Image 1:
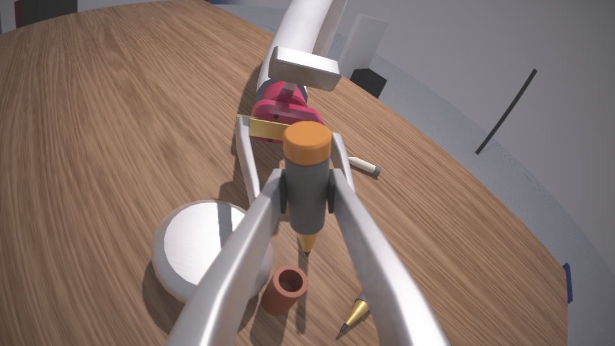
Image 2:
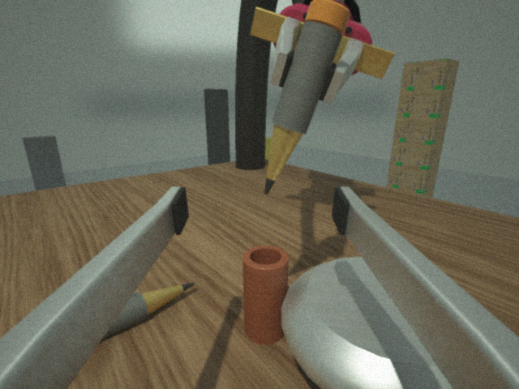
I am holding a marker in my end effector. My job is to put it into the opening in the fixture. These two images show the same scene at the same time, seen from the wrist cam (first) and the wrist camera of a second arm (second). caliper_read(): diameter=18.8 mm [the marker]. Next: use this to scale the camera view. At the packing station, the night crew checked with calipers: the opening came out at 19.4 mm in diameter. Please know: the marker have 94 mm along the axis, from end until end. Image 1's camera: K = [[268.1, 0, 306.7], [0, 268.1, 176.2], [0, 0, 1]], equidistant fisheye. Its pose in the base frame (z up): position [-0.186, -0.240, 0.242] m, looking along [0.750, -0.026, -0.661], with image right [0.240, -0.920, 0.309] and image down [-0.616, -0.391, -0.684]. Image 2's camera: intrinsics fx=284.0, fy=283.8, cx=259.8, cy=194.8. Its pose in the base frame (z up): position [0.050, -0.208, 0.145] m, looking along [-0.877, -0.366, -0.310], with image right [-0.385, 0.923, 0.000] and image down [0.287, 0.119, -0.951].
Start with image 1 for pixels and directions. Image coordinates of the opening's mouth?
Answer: x=290, y=280

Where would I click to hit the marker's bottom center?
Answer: x=307, y=255

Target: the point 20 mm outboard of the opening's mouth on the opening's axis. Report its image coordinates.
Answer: x=298, y=270

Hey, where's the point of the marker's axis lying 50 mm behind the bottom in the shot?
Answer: x=307, y=206

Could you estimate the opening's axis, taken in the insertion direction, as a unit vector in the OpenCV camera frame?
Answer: [-0.31, 0.68, 0.66]

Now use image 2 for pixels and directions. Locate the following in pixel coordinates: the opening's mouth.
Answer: x=265, y=256

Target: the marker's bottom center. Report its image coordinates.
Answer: x=265, y=193

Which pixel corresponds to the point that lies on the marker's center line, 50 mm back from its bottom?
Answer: x=296, y=105

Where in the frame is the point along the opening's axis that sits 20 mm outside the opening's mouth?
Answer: x=265, y=226

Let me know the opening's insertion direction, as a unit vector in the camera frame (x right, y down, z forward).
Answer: [0.00, 0.95, 0.31]

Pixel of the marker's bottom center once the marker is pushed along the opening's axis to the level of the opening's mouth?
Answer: x=265, y=257

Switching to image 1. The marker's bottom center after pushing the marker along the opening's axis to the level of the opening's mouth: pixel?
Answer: x=290, y=279

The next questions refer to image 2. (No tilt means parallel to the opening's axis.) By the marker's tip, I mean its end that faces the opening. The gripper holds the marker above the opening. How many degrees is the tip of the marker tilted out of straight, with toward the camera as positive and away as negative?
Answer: -2°

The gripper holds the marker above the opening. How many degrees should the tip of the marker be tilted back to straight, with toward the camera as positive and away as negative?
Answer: +2°

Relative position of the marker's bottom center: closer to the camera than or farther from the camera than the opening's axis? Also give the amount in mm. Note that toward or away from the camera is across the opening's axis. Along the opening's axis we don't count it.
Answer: closer, 1.1 mm

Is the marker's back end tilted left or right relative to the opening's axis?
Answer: right

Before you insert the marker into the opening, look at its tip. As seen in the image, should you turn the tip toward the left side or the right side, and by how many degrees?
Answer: The right side, 18 degrees
